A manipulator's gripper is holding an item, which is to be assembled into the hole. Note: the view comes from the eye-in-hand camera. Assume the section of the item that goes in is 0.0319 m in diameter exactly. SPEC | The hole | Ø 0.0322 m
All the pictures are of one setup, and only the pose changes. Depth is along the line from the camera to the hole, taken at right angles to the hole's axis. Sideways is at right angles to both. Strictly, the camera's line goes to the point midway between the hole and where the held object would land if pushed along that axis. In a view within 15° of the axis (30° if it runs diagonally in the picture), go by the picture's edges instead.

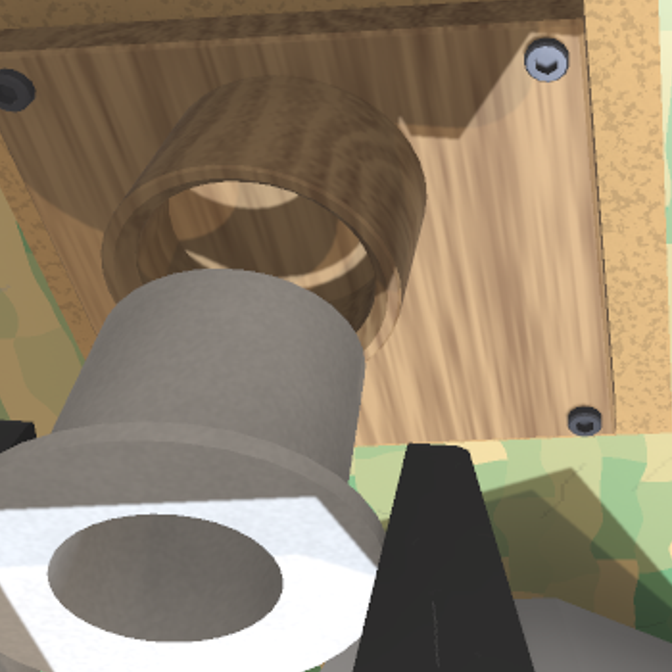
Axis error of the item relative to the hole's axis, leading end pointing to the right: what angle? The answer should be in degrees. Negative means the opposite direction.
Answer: -5

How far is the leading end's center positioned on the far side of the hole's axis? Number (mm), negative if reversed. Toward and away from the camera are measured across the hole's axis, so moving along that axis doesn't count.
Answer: 1
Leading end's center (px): (234, 364)
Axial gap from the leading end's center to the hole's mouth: 12 mm

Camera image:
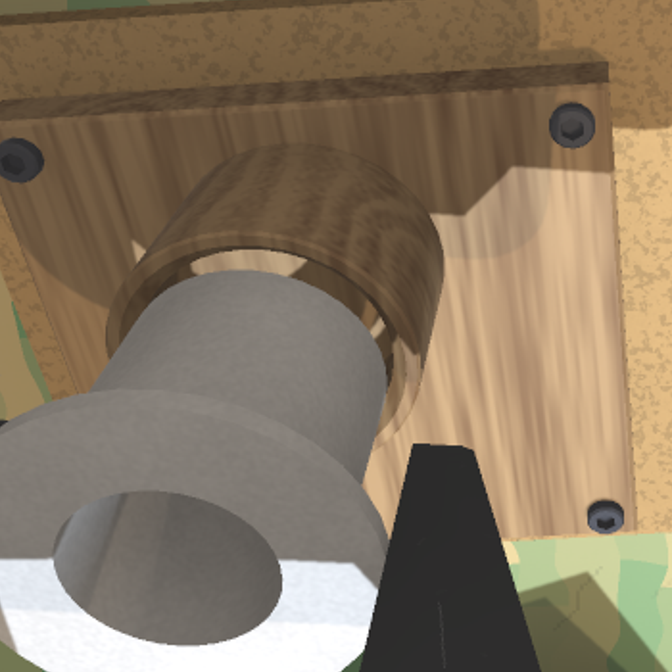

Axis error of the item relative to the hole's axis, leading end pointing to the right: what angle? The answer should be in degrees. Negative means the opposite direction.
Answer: 0

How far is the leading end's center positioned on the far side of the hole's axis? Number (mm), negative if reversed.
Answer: 0

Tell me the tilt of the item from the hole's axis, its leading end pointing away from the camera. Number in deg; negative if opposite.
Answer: 0
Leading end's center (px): (259, 374)
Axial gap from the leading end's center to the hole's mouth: 2 mm

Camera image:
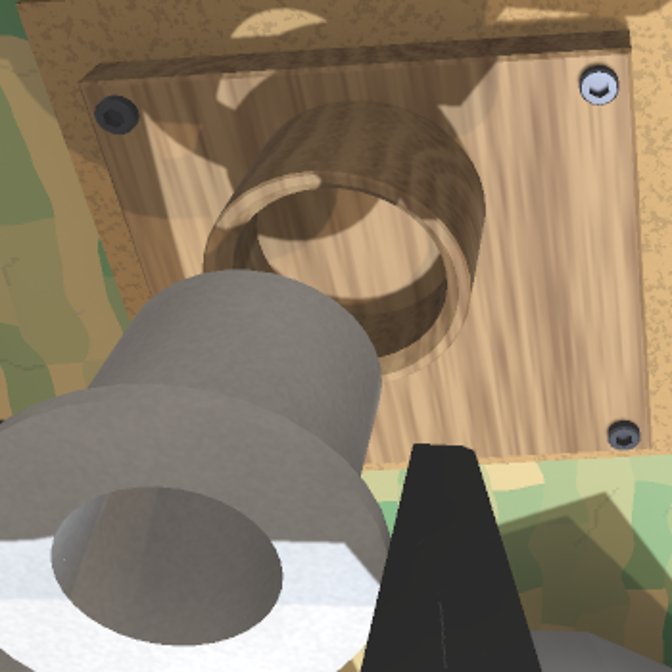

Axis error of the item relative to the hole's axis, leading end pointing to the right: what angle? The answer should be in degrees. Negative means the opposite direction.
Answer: -1

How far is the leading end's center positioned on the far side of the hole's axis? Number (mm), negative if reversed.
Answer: -1

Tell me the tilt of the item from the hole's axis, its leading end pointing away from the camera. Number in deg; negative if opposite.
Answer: 3
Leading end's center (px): (253, 375)
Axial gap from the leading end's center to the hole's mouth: 23 mm

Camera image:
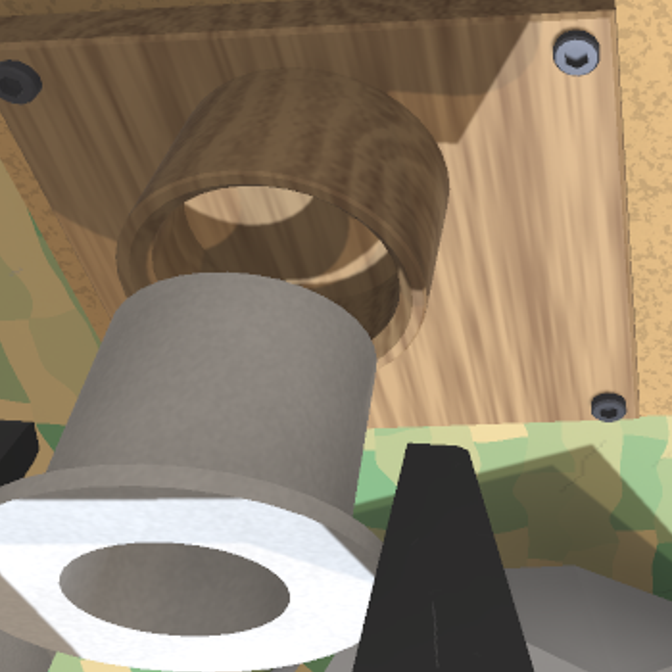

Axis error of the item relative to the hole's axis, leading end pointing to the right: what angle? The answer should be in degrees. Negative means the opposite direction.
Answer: -4

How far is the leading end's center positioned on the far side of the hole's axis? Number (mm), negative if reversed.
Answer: 3

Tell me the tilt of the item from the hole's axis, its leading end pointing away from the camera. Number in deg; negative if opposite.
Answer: -3
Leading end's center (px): (246, 355)
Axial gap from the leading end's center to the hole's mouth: 9 mm

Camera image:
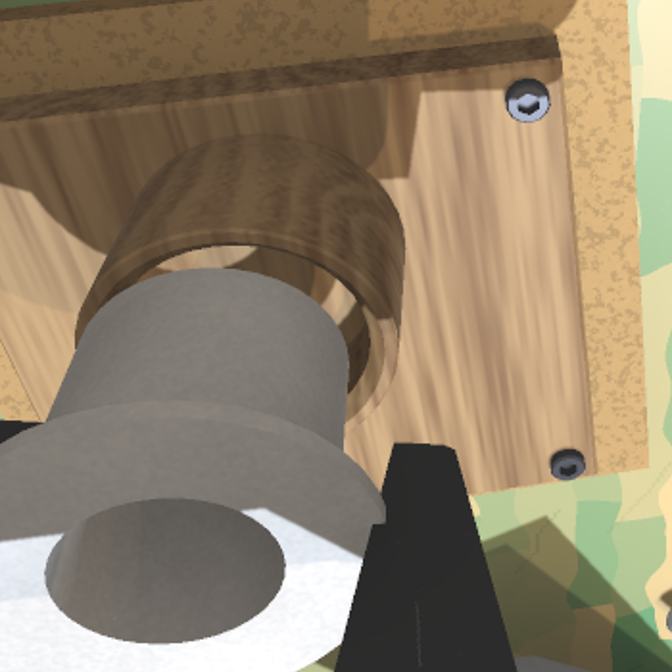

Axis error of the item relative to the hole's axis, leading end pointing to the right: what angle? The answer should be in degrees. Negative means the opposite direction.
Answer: -2

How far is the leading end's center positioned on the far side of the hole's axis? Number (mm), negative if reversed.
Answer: 0
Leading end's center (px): (217, 369)
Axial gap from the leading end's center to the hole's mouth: 3 mm

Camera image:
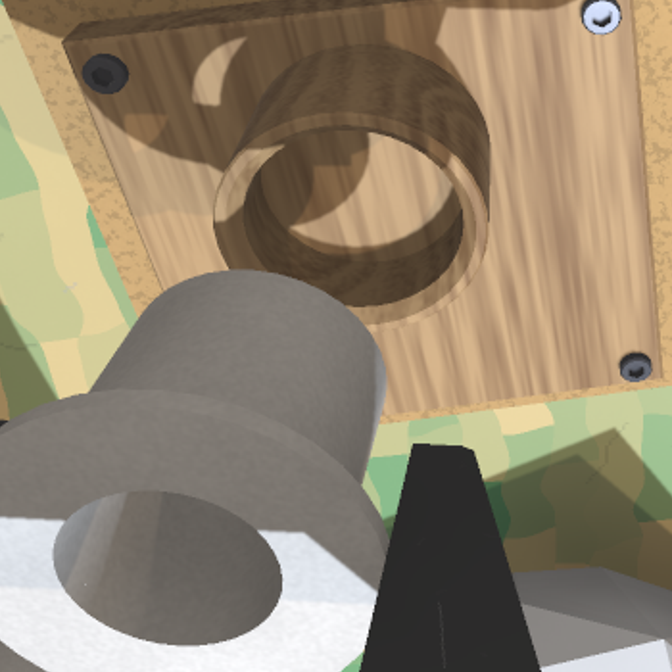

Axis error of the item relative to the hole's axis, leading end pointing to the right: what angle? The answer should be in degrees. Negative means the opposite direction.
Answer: 5

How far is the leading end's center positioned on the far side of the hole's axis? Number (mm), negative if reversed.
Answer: 6

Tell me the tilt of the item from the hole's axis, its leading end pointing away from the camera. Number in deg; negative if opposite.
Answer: 2
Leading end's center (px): (259, 374)
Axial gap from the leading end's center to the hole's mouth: 24 mm

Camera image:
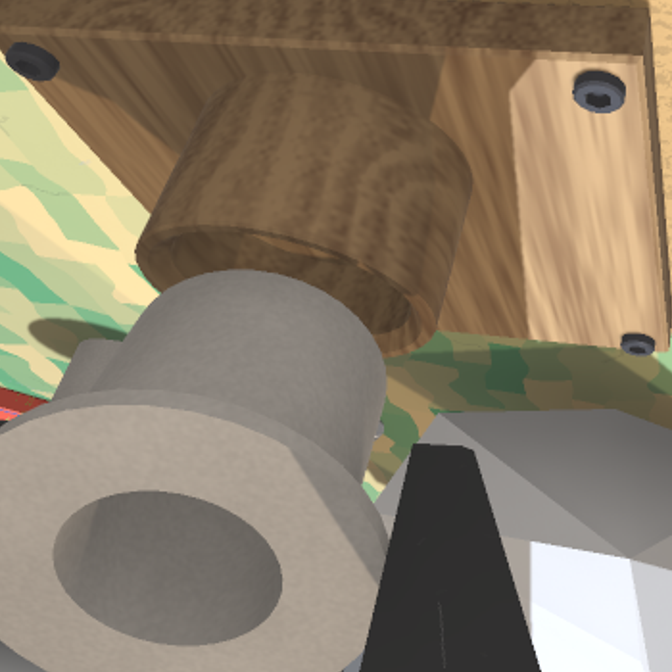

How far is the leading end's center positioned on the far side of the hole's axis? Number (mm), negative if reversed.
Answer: 0

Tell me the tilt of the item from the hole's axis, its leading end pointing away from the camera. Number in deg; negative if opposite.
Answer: 29
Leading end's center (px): (259, 374)
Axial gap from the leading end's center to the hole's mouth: 10 mm

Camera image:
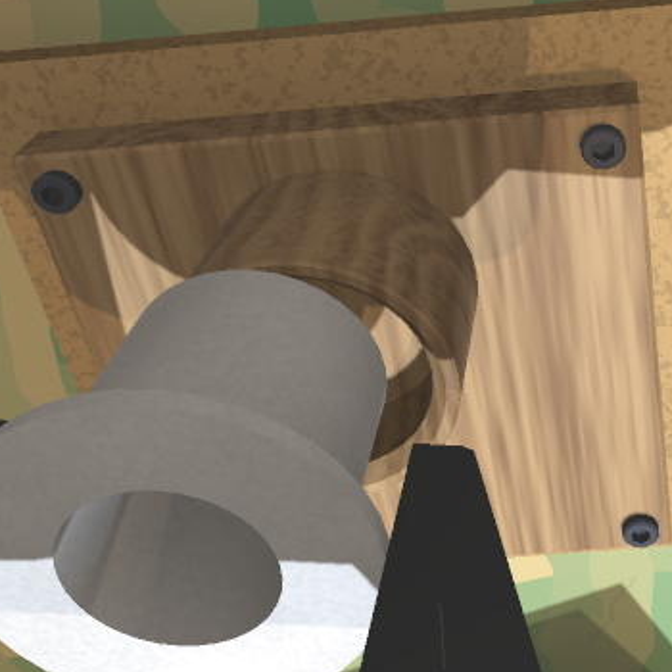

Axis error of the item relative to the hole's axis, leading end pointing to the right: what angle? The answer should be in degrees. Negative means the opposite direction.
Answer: 0

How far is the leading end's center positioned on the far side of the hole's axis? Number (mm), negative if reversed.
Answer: -2

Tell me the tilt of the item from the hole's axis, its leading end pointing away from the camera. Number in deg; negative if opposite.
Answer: 0
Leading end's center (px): (259, 374)
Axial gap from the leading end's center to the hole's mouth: 2 mm
